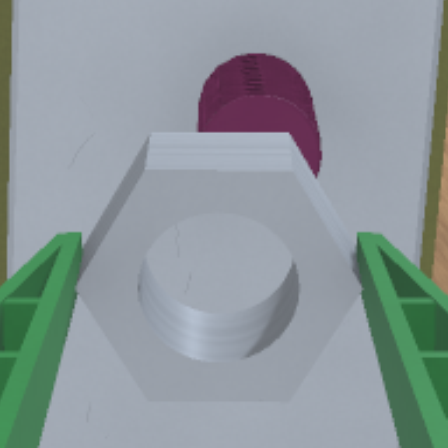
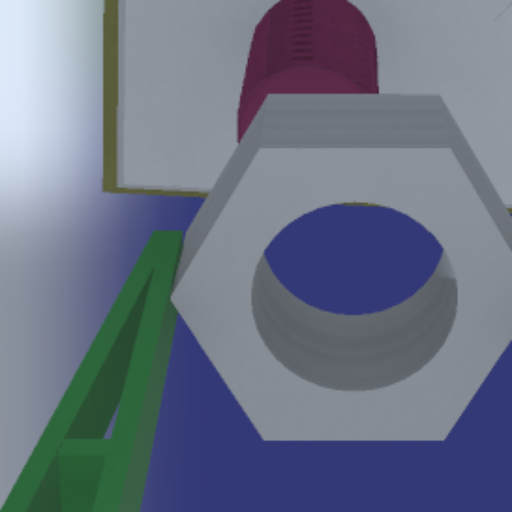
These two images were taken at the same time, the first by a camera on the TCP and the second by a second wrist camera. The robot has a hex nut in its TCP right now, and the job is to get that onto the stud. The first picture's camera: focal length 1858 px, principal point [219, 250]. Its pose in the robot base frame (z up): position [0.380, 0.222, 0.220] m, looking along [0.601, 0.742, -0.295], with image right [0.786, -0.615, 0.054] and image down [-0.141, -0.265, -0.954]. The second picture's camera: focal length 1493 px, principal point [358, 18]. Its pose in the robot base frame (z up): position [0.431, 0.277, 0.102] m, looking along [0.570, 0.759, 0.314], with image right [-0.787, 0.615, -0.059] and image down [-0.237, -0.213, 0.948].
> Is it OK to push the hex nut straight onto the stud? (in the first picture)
Not yet. Tilt the hex nut's back end 3° toward the top of the picture, pivoting on its leading end. Shift the hex nut 4.8 mm to the right and 2.7 mm toward the top of the picture. Then push it straight on.
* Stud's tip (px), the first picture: [259, 156]
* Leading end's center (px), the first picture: [219, 243]
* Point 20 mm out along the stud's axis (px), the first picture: [262, 200]
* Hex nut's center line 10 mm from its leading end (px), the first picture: [219, 276]
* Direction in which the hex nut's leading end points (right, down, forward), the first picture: [0.01, -0.34, 0.94]
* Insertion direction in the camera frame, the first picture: [0.00, -0.30, 0.96]
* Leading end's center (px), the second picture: [353, 230]
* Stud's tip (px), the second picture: [308, 135]
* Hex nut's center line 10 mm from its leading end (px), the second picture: [354, 278]
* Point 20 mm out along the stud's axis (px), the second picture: [302, 217]
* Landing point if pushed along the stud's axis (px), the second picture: [353, 112]
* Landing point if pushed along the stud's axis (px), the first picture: [220, 177]
